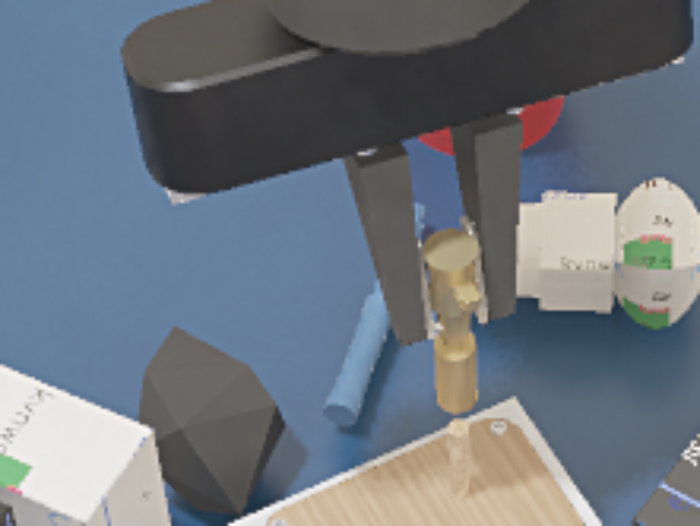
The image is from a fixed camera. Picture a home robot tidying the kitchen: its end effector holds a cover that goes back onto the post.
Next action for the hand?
It's lined up and straight, so push it straight on.

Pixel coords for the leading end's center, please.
[457, 397]

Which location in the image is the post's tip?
[458, 427]

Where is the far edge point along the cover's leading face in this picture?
[456, 380]

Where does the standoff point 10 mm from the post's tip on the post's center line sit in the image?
[457, 403]

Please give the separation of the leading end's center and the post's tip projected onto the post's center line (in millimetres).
12.6 mm

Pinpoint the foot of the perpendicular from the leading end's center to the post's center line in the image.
[457, 397]

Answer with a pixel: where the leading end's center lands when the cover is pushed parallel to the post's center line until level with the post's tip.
[458, 427]

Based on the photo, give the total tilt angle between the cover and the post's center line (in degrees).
0°
